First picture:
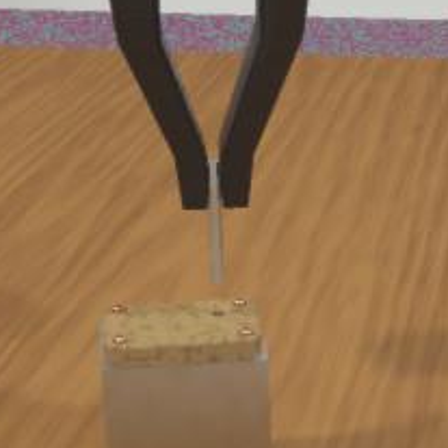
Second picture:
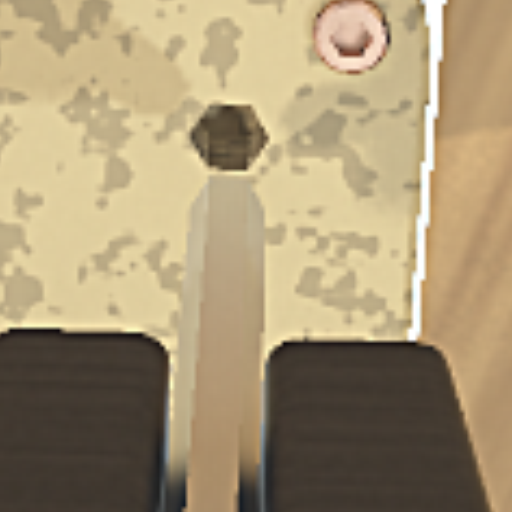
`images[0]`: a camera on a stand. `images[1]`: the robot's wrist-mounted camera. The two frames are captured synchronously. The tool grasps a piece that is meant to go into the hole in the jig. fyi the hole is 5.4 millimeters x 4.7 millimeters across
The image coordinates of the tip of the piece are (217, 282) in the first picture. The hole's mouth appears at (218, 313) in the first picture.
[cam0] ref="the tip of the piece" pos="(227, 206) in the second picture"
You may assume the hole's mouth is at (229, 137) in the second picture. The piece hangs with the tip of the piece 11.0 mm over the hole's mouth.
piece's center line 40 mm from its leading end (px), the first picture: (212, 168)
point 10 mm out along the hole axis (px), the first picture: (217, 285)
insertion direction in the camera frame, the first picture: [0.01, 0.91, 0.40]
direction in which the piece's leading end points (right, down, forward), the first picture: [0.01, 0.91, 0.41]
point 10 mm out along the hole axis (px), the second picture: (226, 200)
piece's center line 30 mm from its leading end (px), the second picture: (213, 469)
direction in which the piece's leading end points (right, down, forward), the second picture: [0.00, -0.38, 0.93]
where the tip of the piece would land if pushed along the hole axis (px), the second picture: (230, 136)
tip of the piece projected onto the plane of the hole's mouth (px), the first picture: (219, 313)
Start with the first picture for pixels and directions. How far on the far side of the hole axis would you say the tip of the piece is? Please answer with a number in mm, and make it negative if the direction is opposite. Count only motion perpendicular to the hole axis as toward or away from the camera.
0.0
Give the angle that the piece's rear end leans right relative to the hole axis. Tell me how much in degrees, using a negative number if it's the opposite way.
-0.2
